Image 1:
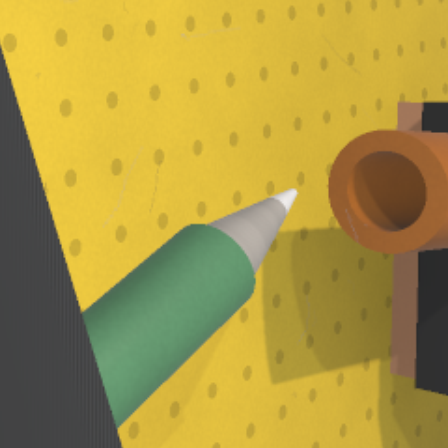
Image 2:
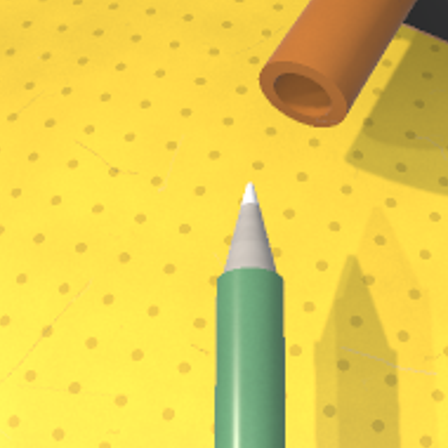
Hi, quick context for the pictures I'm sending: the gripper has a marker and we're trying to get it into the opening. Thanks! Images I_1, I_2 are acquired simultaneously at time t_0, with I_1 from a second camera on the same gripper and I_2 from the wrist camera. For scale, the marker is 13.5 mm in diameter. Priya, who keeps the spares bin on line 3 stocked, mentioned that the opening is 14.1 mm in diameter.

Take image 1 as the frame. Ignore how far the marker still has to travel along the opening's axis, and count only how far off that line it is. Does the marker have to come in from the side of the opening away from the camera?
Yes

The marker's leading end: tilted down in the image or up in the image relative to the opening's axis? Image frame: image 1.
up
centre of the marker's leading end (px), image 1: (293, 192)
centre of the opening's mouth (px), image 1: (385, 191)
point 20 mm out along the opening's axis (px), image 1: (326, 192)
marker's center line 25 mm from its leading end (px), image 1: (206, 271)
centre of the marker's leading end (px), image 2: (250, 184)
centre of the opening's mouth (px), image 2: (302, 95)
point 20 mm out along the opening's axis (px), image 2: (262, 158)
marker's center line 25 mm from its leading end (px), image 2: (250, 289)
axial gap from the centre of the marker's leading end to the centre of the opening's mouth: 26.0 mm
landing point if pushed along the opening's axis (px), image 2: (302, 101)
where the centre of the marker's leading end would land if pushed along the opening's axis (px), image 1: (373, 190)

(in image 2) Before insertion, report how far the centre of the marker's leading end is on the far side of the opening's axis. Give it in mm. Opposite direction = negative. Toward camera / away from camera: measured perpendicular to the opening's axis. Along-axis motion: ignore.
2.1

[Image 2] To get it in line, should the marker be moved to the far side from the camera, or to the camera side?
To the camera side, 2.1 mm.

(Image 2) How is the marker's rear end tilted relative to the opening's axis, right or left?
right
